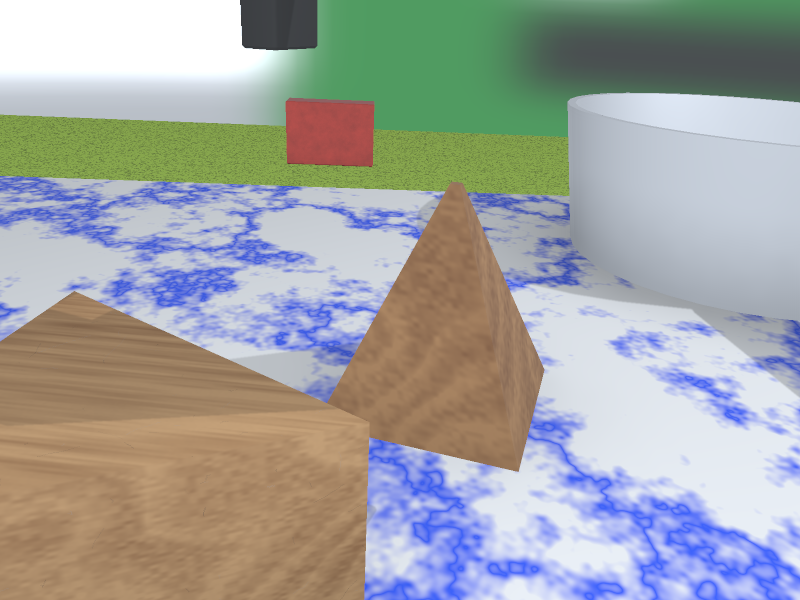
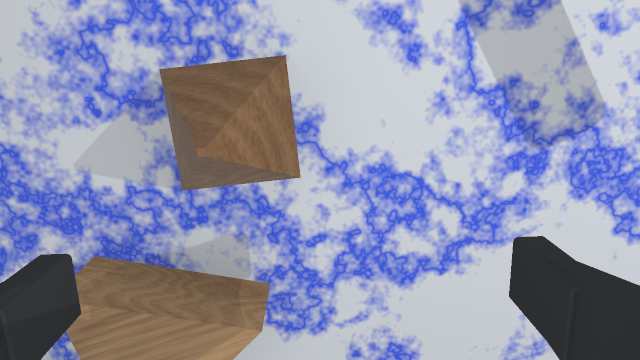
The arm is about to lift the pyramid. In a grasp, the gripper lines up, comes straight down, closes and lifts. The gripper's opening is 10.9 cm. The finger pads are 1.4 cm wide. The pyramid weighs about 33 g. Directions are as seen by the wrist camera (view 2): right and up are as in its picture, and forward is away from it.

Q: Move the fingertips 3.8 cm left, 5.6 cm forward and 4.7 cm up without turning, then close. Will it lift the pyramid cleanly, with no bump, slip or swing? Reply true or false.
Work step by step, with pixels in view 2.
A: Open fingertips: (53, 124) and (348, 114)
Their height above the table: 2.2 cm
Way in: clear.
The fingers overlap it by 3.8 cm from their tips.
Width at the pads: 3.4 cm
Once gripped, the pads press on it about 25° from head-on.
Weight: about 33 g
Center of mass: (226, 130), 0.6 cm horizontally from the middle of where it's gripped
The pads can hold that.
Answer: true

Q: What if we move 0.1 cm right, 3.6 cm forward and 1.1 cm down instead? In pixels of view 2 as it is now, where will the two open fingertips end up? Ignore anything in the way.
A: (136, 292) and (468, 279)
